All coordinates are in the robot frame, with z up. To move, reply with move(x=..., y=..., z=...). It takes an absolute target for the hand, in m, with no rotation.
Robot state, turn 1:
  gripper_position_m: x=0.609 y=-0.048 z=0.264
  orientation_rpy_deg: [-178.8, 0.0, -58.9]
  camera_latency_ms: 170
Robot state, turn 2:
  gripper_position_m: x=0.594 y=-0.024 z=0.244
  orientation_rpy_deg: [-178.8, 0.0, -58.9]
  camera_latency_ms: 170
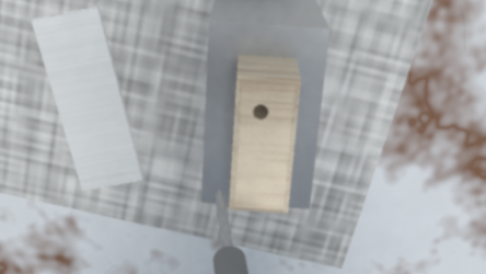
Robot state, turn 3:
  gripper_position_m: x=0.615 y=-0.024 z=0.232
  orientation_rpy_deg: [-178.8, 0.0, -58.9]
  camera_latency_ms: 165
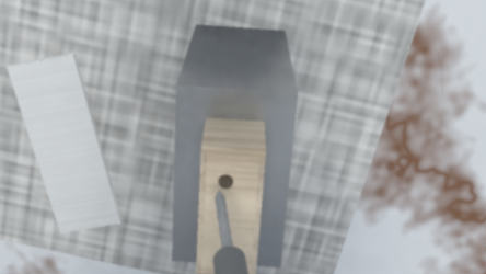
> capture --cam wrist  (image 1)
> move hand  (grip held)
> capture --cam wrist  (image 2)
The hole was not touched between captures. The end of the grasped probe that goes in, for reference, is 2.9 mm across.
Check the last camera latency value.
165 ms
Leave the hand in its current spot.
move(x=0.615, y=-0.024, z=0.232)
